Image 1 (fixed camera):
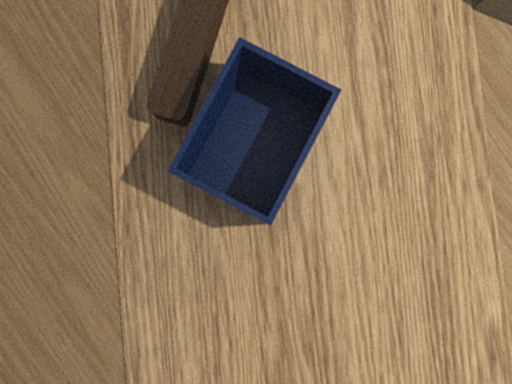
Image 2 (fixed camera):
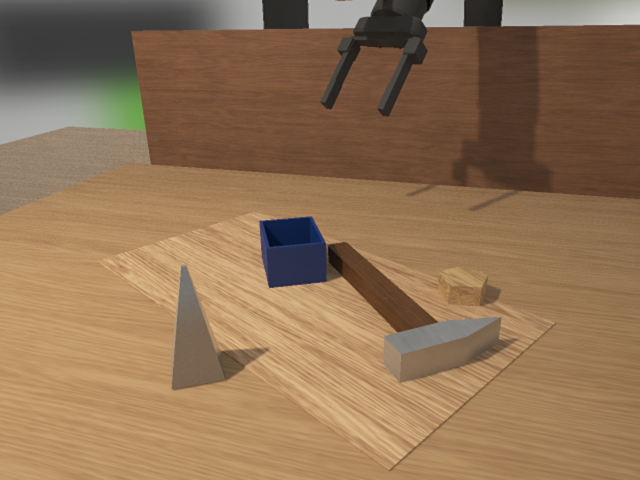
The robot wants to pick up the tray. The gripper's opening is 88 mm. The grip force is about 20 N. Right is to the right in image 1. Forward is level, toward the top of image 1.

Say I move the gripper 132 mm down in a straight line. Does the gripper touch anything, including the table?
No
